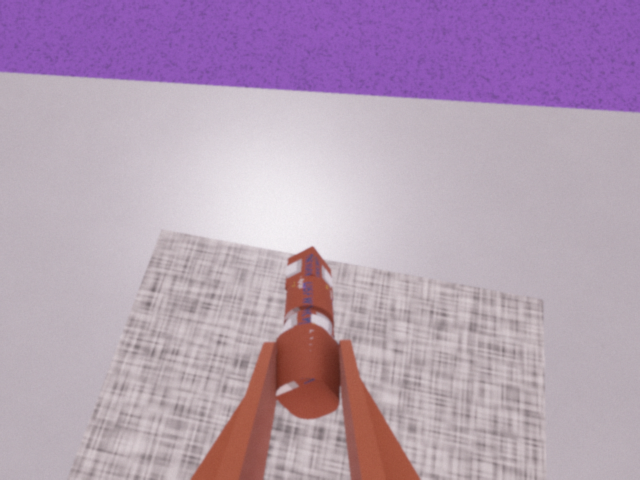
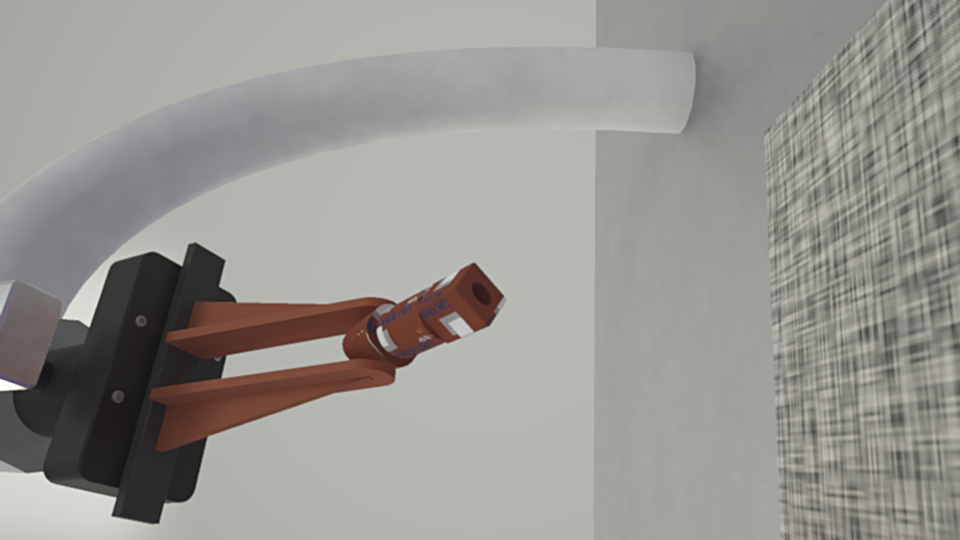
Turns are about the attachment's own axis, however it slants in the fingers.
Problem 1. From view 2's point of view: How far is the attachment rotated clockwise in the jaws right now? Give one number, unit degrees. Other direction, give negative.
30
